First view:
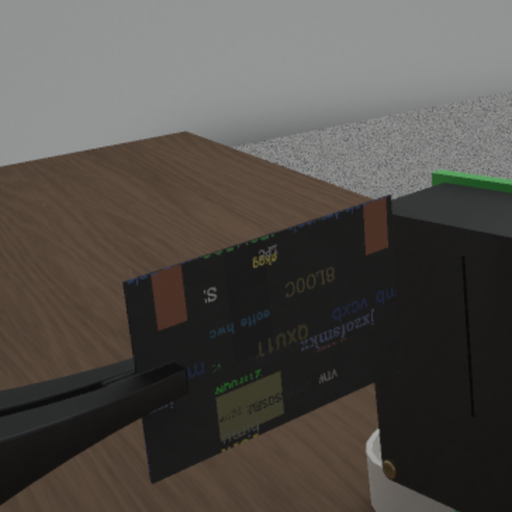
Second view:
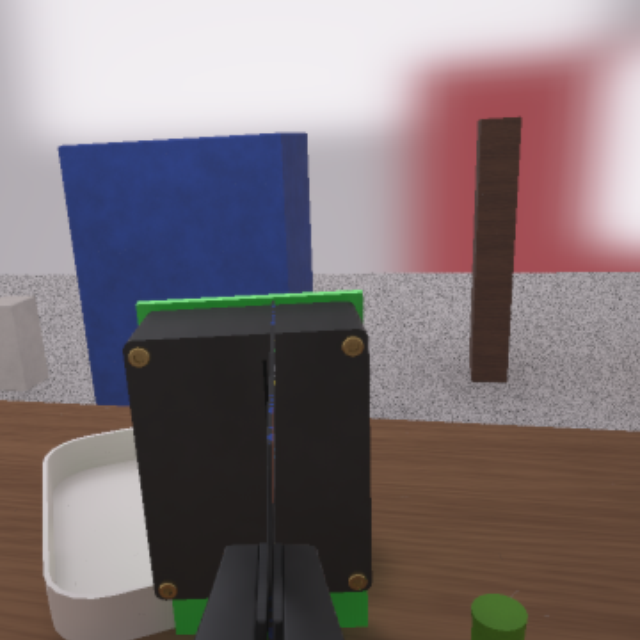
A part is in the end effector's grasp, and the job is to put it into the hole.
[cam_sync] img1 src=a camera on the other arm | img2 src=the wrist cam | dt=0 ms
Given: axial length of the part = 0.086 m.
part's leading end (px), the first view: [394, 285]
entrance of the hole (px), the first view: [468, 338]
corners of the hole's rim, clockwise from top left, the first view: [461, 259], [464, 259], [474, 415], [471, 414]
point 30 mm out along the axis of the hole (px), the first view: [399, 370]
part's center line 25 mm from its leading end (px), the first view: [328, 311]
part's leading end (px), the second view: [273, 394]
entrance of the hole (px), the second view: [269, 435]
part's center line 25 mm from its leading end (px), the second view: [272, 432]
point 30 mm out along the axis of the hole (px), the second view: [268, 479]
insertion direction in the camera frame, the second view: [0.00, -0.30, 0.95]
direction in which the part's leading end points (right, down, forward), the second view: [0.00, -0.30, 0.95]
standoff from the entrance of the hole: 32.0 mm
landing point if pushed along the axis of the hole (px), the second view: [274, 357]
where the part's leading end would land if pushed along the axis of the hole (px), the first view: [470, 255]
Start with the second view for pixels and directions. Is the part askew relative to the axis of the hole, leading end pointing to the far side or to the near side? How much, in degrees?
0°
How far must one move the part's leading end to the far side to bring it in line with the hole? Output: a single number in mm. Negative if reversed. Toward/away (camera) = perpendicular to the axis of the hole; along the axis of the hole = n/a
+28.2
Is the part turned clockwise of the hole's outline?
Yes.
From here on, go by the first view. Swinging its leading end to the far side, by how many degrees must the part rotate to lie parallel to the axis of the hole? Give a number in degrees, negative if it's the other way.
0
